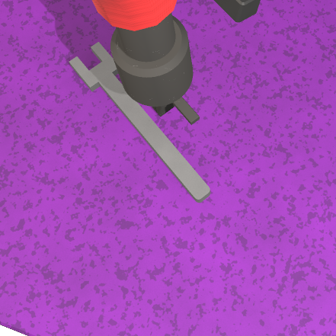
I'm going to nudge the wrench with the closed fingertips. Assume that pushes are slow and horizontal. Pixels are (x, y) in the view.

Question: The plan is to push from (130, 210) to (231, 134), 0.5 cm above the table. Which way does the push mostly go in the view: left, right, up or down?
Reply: right

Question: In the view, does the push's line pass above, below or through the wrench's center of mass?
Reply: Below it

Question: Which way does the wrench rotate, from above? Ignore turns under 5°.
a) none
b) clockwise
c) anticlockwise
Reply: c
